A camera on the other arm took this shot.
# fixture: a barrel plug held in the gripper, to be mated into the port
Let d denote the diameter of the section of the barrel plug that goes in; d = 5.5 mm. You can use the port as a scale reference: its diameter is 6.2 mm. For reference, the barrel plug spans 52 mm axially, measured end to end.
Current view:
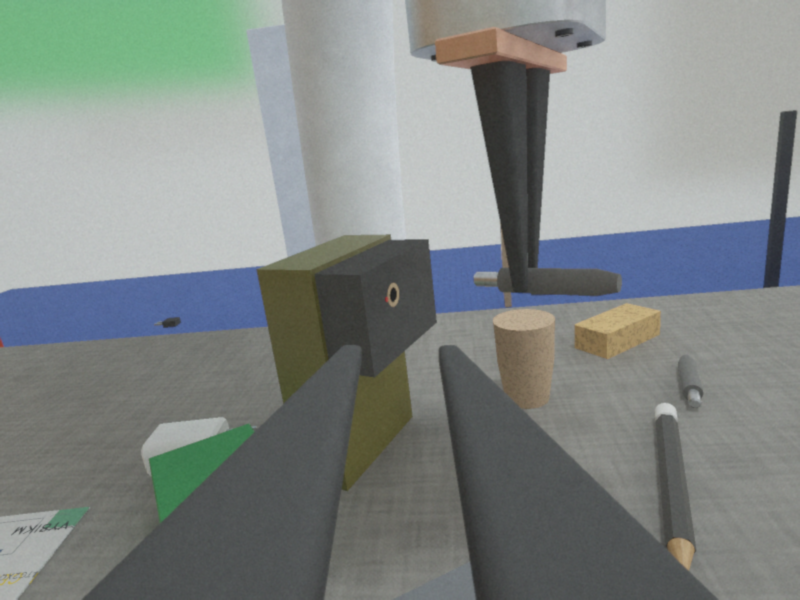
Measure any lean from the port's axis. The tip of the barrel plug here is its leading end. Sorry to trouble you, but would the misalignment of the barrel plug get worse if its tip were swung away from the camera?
Yes
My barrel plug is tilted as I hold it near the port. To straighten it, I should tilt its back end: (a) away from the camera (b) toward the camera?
a
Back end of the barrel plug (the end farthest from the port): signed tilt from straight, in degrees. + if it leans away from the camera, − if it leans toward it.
-8.9°
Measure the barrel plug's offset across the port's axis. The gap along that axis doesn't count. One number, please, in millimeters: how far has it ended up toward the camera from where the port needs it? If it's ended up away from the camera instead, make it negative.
-2.7 mm
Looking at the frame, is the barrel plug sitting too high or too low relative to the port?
Too high
